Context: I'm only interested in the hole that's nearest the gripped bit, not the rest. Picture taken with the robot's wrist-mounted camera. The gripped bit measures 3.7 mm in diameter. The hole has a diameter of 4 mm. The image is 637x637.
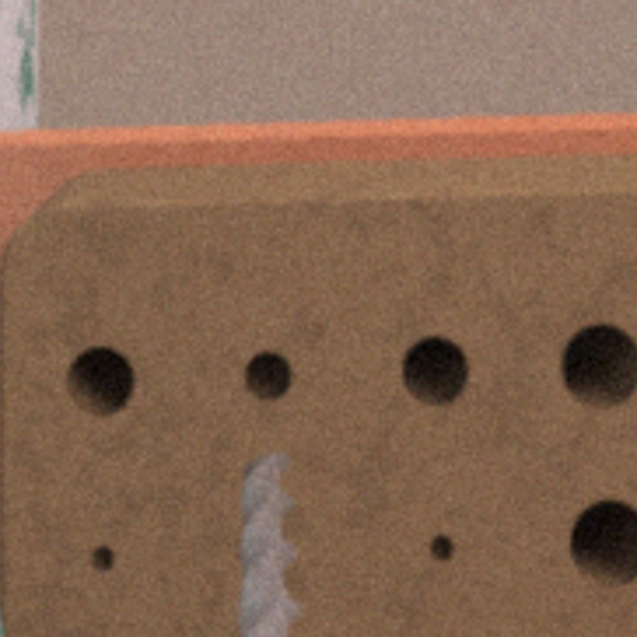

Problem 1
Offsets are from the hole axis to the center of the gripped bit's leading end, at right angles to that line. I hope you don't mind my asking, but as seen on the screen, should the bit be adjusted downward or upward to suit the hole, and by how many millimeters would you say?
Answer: Upward, 3 mm
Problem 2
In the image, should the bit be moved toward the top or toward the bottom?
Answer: Top
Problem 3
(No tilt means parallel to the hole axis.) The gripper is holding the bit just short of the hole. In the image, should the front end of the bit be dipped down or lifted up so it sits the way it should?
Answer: down
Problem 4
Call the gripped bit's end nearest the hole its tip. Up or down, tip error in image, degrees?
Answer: Up 2°
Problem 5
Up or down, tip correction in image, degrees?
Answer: Down 2°
